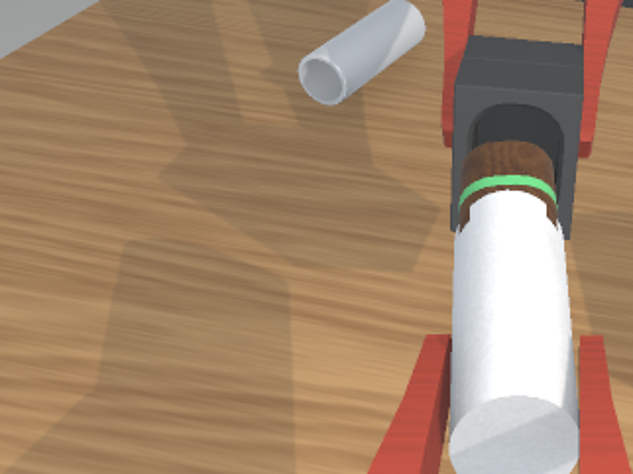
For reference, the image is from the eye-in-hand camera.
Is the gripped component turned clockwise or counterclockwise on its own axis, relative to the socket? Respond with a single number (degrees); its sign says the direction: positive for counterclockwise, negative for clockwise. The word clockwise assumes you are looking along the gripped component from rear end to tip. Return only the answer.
+4

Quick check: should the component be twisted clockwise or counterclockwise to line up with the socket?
clockwise

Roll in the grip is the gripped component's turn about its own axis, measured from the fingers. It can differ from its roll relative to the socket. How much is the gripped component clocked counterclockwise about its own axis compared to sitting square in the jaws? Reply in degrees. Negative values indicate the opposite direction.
-1

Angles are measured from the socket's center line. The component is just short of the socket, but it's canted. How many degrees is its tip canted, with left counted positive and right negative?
+7°

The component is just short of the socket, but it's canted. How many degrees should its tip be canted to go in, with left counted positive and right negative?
-7°

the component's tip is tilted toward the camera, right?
yes

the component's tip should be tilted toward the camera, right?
no

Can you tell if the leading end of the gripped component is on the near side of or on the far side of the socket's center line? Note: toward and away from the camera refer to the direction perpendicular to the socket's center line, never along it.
Near side

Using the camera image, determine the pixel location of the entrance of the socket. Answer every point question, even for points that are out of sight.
x=514, y=166

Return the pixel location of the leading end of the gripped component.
x=507, y=189

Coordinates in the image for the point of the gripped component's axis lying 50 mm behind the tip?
x=515, y=438

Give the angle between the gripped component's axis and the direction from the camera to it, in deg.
45 degrees

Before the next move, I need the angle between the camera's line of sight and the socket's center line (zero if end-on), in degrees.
28 degrees

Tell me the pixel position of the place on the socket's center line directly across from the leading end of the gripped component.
x=506, y=224

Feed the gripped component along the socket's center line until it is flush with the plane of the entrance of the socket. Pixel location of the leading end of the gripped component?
x=515, y=134
